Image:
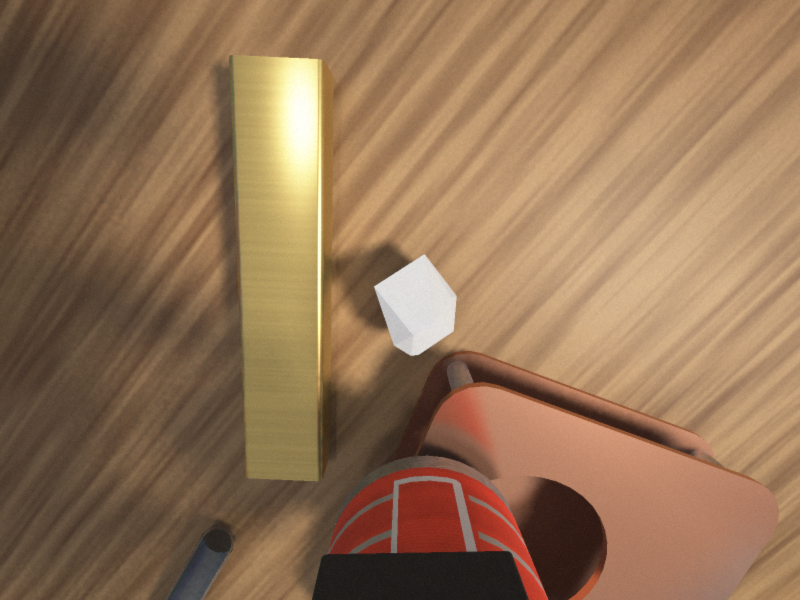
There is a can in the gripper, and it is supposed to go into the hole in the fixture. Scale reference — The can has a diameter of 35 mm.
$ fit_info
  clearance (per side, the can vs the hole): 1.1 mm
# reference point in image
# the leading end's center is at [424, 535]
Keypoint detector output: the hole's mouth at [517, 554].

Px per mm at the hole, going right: 4.8
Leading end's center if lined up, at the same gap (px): [522, 570]
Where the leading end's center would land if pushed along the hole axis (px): [423, 521]

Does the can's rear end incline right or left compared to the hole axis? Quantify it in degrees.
1.0° right

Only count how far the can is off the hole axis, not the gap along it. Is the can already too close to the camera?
Yes

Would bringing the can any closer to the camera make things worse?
Yes

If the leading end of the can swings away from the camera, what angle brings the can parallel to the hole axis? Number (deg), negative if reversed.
-6.3

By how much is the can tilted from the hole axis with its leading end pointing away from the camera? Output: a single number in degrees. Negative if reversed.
6.3
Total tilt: 6.4°
